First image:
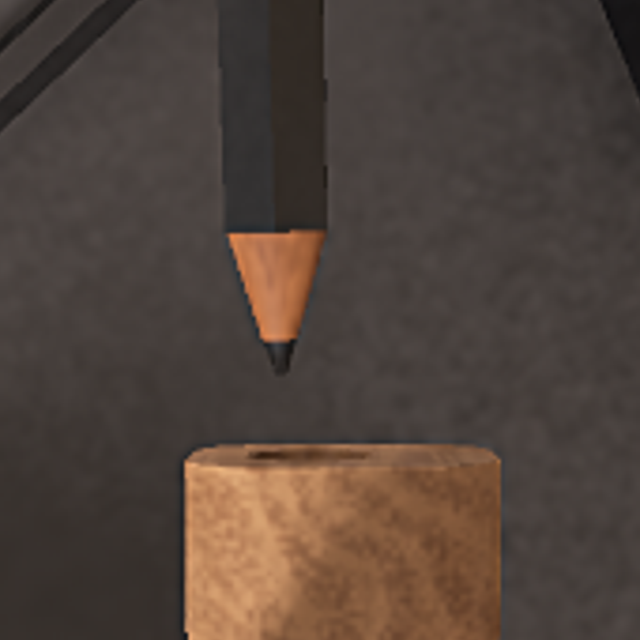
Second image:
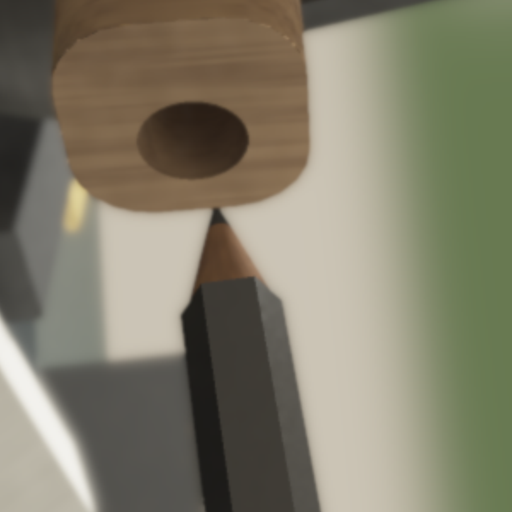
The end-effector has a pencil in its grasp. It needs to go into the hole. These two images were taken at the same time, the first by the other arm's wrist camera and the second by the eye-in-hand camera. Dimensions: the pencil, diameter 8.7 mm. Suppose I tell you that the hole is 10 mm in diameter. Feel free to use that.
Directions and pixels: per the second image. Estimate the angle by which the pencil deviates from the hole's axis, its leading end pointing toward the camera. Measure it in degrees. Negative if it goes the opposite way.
1
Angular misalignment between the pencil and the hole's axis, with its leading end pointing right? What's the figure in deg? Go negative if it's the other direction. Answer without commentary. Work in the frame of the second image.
-4
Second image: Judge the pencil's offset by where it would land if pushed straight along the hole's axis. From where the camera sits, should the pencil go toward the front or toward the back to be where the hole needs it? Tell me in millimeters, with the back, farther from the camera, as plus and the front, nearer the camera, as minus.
-2.2 mm
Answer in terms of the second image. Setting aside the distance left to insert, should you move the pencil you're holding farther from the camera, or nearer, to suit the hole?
Nearer
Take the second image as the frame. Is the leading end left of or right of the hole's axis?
Right
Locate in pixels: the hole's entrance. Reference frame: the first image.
(311, 455)
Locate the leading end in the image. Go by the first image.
(281, 373)
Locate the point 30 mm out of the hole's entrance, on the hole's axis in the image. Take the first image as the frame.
(309, 58)
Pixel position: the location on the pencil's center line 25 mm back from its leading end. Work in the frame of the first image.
(271, 32)
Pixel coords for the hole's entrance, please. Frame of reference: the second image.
(193, 141)
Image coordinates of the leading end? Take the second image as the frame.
(216, 210)
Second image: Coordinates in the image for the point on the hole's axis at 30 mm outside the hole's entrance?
(204, 429)
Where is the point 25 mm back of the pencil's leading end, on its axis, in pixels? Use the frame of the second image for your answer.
(254, 458)
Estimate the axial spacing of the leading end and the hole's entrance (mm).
6.3 mm
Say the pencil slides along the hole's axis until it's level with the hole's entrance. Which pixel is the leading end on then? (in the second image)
(213, 157)
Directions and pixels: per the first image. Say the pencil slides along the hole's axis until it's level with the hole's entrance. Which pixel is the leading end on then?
(281, 457)
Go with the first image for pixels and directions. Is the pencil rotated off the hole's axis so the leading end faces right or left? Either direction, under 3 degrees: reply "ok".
ok
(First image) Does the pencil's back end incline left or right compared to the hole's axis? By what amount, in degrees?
Left, 1 degree
